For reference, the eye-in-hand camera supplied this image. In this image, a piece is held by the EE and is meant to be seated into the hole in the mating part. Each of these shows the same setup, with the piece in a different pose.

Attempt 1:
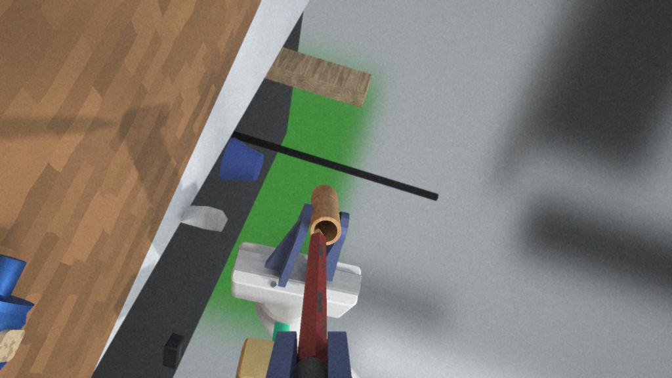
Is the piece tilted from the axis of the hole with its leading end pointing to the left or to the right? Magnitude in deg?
right, 1°
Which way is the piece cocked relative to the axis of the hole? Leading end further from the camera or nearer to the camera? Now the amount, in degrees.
further, 7°
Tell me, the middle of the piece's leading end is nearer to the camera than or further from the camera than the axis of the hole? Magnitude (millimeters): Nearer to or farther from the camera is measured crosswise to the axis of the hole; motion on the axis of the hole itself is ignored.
nearer, 3.4 mm

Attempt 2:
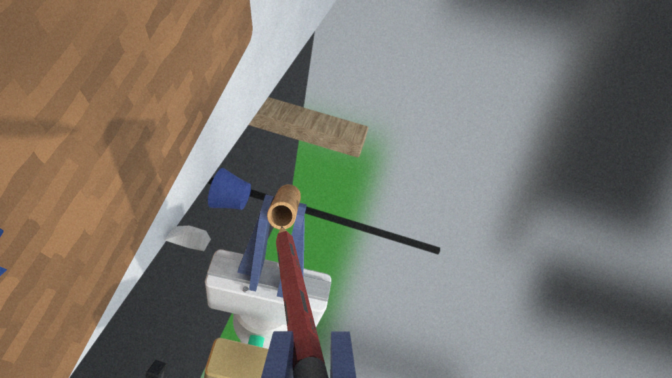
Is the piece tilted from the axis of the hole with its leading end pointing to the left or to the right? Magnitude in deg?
left, 8°
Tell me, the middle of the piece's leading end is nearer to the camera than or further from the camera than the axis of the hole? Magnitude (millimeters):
nearer, 2.4 mm

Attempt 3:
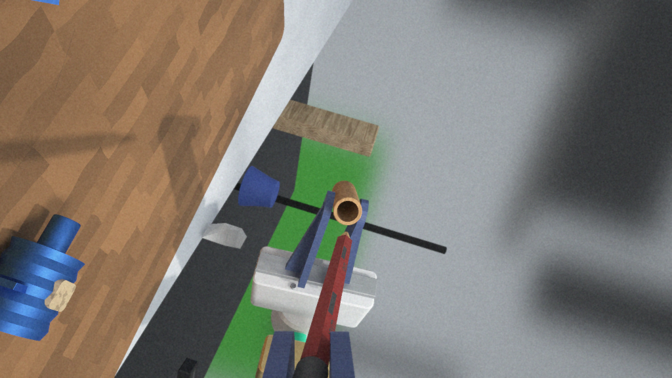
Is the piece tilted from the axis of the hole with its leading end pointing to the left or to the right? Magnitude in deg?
right, 7°
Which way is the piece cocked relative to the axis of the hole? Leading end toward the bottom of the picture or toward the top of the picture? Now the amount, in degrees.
down, 1°
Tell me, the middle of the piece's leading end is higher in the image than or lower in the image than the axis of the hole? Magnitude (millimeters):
lower, 3.8 mm

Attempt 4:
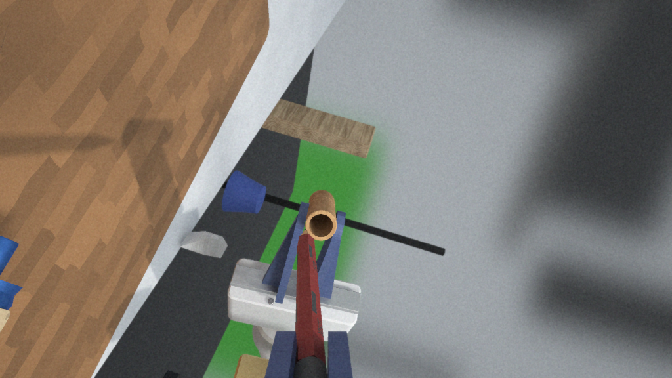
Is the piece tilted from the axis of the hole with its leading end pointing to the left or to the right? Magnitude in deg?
left, 3°
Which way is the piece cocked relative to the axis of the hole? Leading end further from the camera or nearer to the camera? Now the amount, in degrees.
further, 1°
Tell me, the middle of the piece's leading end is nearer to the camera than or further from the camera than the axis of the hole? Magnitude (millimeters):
further, 2.1 mm

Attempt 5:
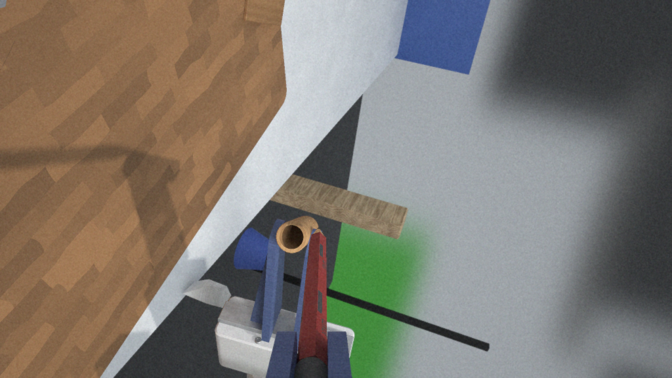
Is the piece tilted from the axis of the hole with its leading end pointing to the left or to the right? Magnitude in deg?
left, 5°
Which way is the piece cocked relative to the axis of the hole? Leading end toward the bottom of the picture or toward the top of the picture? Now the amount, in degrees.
up, 12°
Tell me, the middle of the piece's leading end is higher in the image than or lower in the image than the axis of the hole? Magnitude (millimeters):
higher, 4.7 mm

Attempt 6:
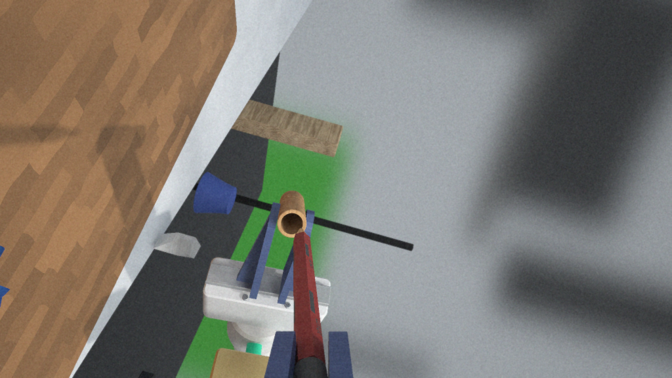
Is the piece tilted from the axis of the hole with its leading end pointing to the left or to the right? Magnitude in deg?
0°
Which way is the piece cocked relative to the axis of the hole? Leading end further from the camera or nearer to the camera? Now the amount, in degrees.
0°
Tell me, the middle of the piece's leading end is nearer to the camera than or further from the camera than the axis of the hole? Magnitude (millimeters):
nearer, 4.2 mm

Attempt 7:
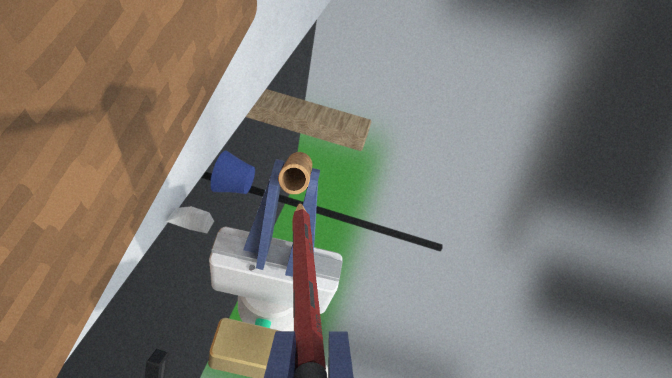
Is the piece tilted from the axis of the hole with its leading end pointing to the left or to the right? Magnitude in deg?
left, 4°
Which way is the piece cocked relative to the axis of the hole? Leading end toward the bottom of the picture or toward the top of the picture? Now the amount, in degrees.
up, 7°
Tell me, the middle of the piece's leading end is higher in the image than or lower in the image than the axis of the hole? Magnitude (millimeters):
lower, 10.1 mm

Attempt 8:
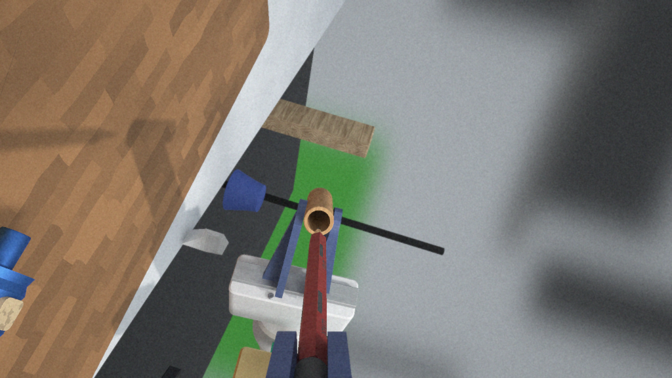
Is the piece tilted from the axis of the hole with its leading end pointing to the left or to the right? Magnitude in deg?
0°
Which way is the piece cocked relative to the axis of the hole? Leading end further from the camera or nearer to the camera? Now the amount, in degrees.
0°
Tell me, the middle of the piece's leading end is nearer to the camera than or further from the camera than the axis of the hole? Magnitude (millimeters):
0.0 mm
